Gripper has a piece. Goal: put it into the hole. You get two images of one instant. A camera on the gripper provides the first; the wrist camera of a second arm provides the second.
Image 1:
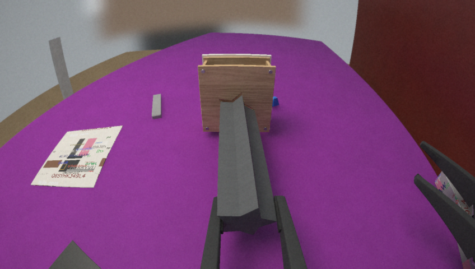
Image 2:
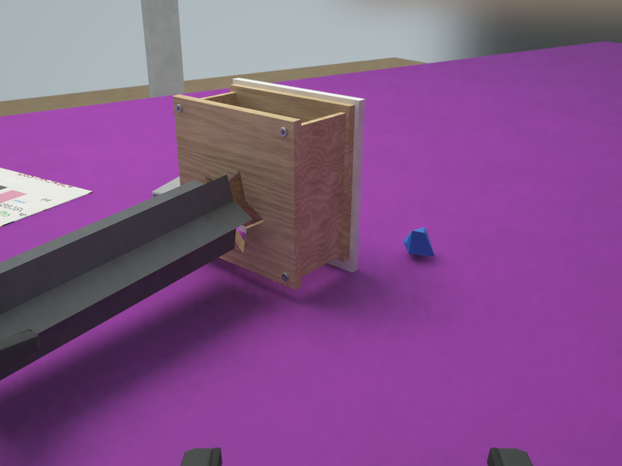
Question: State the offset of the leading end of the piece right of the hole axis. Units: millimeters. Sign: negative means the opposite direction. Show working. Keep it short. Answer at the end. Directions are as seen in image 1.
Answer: Tip at (236, 110), hole at (235, 109)
Gap along the axis ≈ 7.3 mm
Pushed straight in, it lands at (236, 107)
Its miss has a component of 0.6 px right
Scale that way ≈ 0.89 px/mm
Offset = 0.6 / 0.89 = 0.7 mm
Answer: 0.7

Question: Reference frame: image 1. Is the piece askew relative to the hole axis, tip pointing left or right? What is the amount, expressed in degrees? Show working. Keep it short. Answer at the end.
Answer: Tip at (236, 110)
50 mm back along its center line: (238, 140)
If it were straight, that would be at (236, 137)
The difference has a component of 2.5 px right
At about 1.12 px/mm, that's 2.5 / 1.12 = 2.2 mm
Its tail end leans asin(2.2 / 50) = 3° that way, so its tip points left
Answer: 3 degrees left

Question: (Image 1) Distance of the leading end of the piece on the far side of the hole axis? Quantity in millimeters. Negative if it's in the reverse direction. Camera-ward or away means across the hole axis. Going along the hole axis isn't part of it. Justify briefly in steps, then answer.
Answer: Image 1: tip at (236, 110), hole at (235, 109)
Image 2: tip at (221, 209), hole at (231, 209)
Let g be the gap along the axis, d the offset away from image 1's camera, and s the offset to the right in image 1
s ≈ 0.7 mm
In image 1 it looks 1.3 mm out along the axis: 0.47 g + 0.88 d = 1.3
In image 2 it looks 4.5 mm out along the axis: 0.78 g + 0.29 d - 0.56 s = 4.5
Solving: g = 7.1 mm, d = -2.3 mm
Answer: -2.3

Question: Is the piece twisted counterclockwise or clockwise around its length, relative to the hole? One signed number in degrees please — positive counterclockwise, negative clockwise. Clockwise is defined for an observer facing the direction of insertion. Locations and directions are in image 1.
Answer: 0
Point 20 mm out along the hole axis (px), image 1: (235, 118)
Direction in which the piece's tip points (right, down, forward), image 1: [-0.04, -0.60, 0.80]
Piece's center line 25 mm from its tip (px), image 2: (182, 228)
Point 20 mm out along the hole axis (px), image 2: (200, 221)
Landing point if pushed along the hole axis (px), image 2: (232, 205)
